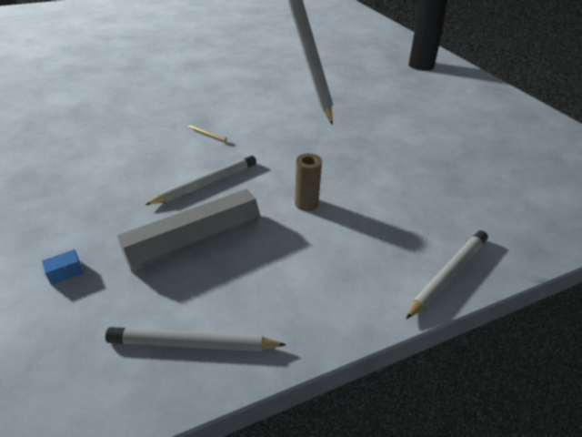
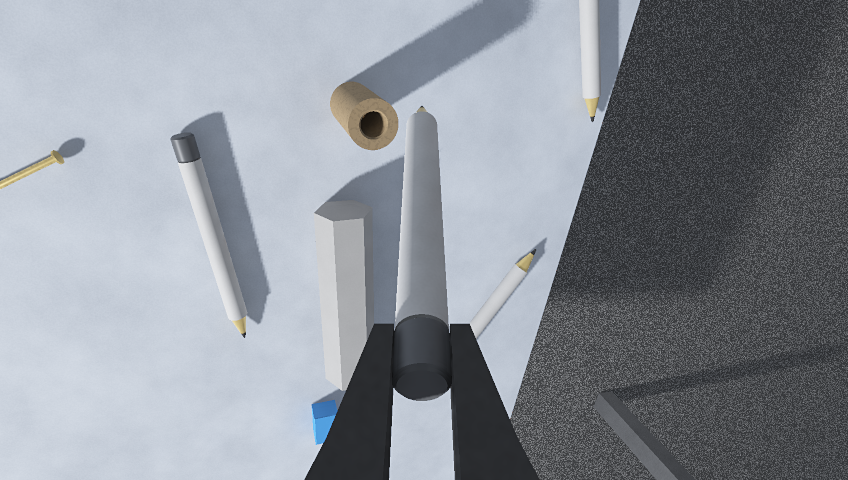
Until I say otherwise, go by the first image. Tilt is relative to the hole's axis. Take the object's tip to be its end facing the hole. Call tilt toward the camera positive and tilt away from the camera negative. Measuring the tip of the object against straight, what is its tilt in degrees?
+7°
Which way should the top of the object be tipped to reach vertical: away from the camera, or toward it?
toward
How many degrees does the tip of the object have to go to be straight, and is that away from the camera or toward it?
7°, away from the camera
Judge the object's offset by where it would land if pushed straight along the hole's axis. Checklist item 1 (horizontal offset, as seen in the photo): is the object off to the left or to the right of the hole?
Right
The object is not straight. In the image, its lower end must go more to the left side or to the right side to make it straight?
left
